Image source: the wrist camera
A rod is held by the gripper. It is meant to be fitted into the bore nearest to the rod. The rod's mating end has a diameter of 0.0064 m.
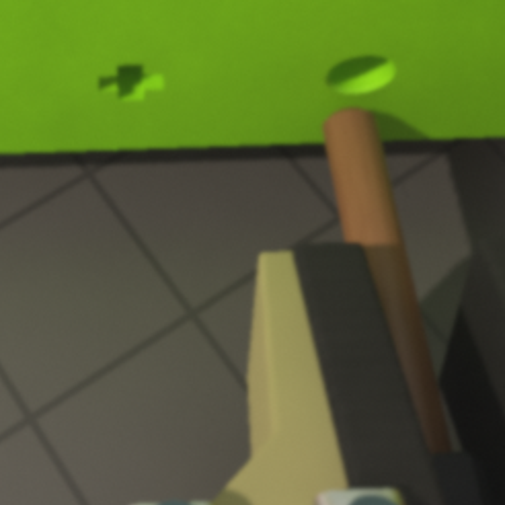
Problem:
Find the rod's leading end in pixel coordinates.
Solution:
[347, 116]

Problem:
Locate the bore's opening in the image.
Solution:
[360, 75]

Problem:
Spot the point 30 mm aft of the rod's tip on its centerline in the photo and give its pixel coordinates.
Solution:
[399, 357]

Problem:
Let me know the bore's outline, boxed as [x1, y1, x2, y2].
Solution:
[328, 57, 391, 91]

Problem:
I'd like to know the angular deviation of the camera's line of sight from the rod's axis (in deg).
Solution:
62 degrees

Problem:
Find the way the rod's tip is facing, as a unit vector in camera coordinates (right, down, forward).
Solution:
[-0.07, -0.89, 0.45]

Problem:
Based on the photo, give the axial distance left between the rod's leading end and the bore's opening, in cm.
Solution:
0.11 cm

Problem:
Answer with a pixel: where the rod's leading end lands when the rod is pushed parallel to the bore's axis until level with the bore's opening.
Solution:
[346, 109]

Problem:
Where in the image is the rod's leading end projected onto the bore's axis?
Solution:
[361, 83]

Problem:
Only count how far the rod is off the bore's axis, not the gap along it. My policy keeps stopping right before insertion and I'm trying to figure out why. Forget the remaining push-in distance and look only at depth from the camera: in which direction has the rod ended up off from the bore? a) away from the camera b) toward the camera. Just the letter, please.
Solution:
a

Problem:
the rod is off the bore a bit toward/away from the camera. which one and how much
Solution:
away, 7.2 mm

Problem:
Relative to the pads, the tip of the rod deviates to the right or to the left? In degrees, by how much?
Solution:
left, 3 degrees

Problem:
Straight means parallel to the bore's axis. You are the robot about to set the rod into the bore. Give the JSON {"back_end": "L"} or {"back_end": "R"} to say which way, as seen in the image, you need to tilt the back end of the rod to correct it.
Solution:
{"back_end": "L"}
